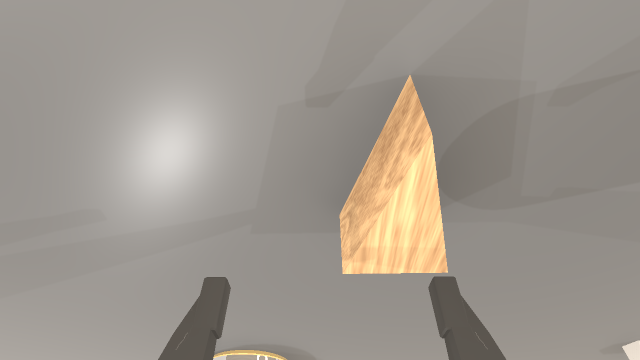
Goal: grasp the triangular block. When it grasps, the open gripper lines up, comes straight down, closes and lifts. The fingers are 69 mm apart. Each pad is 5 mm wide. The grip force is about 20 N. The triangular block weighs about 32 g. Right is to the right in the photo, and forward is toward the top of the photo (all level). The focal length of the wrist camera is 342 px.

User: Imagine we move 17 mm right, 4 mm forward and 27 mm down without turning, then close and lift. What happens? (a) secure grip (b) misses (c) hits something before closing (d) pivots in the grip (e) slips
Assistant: a
